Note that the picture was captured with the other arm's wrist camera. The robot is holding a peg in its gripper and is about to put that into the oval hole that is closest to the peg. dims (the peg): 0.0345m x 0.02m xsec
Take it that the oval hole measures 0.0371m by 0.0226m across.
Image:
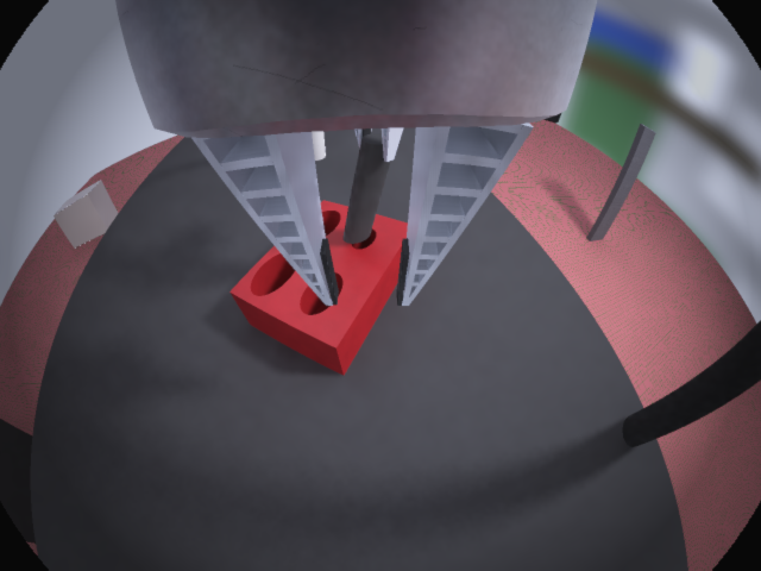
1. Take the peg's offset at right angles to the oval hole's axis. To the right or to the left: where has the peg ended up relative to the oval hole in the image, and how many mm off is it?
To the left, 7.3 mm

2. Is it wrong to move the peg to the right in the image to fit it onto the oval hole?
No

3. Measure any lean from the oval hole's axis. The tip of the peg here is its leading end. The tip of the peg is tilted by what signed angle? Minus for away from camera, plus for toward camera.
-5.2°

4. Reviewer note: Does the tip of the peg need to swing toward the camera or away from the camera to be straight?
The tip needs to swing 5.2° toward the camera.

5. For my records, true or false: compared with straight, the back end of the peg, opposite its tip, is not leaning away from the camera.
True

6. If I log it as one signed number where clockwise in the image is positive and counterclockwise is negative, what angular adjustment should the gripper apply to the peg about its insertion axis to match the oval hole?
-21.8°

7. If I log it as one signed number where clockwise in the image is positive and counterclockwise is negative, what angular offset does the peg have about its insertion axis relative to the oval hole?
21.8°

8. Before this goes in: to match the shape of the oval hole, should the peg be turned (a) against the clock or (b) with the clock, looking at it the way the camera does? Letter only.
a

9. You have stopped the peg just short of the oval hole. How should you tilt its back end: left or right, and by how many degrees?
Left, 11.3°

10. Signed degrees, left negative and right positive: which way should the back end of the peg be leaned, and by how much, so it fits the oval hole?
-11.3°
